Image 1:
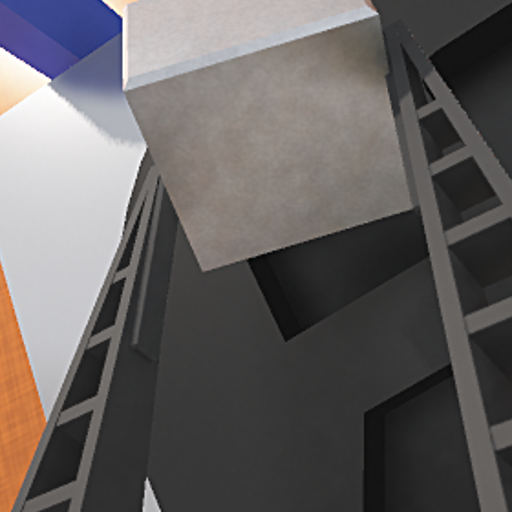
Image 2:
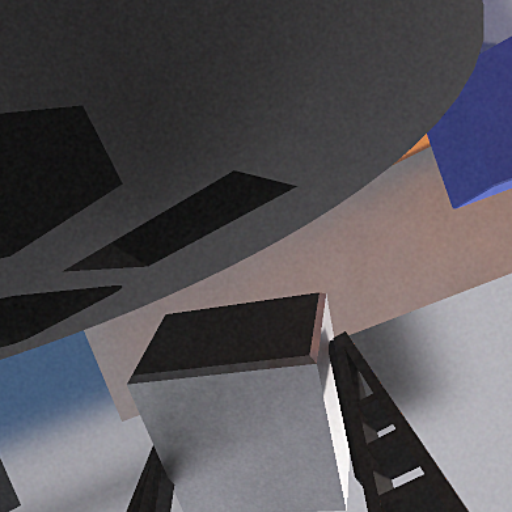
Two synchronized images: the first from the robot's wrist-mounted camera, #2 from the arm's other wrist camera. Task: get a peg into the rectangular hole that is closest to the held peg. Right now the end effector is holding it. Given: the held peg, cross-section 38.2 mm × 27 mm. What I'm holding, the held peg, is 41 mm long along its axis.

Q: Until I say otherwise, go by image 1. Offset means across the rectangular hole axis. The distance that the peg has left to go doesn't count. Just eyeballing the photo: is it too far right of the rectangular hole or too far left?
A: It's too far left.

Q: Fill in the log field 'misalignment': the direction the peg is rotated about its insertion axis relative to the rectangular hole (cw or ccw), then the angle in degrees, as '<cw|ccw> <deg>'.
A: cw 7.2

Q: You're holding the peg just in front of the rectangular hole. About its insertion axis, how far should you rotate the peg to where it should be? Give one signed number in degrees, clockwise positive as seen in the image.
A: -7.2°

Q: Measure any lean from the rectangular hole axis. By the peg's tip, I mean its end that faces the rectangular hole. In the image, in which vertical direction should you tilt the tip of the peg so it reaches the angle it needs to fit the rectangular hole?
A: Up

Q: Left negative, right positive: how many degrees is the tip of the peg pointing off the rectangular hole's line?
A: -4.9°

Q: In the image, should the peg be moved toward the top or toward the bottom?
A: Bottom

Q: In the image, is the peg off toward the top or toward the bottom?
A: Top
